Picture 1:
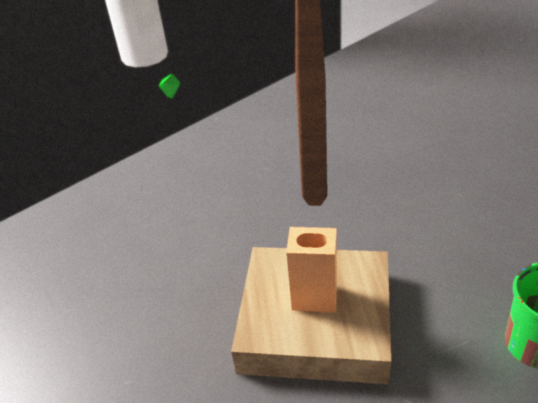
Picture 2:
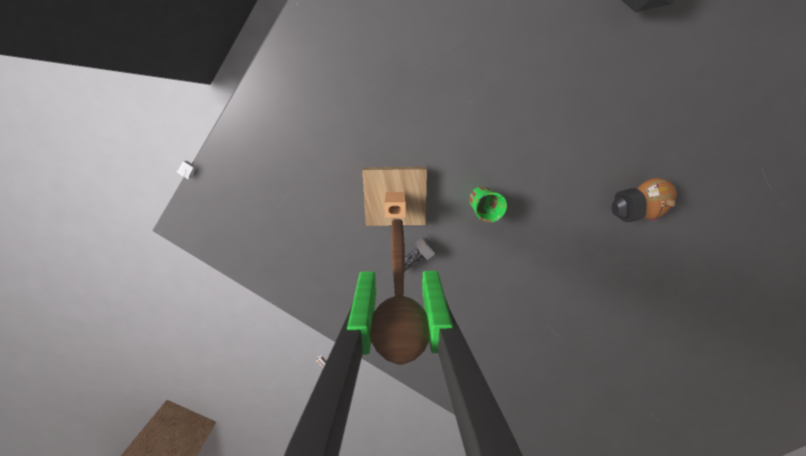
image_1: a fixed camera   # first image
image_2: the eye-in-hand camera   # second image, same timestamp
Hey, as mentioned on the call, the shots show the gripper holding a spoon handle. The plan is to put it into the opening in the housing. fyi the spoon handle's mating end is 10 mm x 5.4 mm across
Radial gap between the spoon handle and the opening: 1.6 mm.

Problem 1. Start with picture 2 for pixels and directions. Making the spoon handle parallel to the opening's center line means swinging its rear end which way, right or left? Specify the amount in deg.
0°
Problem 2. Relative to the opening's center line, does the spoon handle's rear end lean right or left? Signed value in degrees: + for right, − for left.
0
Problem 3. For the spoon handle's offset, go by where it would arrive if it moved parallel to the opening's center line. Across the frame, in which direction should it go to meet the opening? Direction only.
left
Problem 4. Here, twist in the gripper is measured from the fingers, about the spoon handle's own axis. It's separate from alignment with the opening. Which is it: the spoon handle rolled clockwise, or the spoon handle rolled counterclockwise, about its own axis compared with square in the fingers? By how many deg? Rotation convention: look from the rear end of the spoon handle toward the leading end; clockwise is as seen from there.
0°
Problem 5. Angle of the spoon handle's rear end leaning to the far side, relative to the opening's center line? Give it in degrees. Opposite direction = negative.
0
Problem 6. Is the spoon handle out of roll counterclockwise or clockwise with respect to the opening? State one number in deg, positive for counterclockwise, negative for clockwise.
0
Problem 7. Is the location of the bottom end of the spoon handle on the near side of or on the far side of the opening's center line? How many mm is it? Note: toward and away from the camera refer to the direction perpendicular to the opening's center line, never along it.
far side, 2 mm
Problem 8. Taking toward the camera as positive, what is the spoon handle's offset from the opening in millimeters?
-2 mm
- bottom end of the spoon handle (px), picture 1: (314, 203)
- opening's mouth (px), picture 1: (311, 240)
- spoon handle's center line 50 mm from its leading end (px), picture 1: (310, 91)
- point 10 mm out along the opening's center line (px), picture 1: (310, 223)
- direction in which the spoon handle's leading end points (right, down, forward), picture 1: [0.08, 0.75, 0.65]
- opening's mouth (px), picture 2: (394, 210)
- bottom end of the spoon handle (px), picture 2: (397, 220)
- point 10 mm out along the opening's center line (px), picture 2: (394, 213)
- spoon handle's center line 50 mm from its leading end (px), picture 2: (397, 245)
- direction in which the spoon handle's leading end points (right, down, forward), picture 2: [-0.02, -0.39, 0.92]
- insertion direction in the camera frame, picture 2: [-0.01, -0.39, 0.92]
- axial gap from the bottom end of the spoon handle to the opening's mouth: 23 mm
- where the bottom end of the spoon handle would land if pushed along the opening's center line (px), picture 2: (397, 211)
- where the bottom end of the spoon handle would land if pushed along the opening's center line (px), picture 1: (316, 243)
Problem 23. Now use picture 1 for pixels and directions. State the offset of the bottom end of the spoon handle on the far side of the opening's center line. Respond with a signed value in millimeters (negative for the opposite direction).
-2
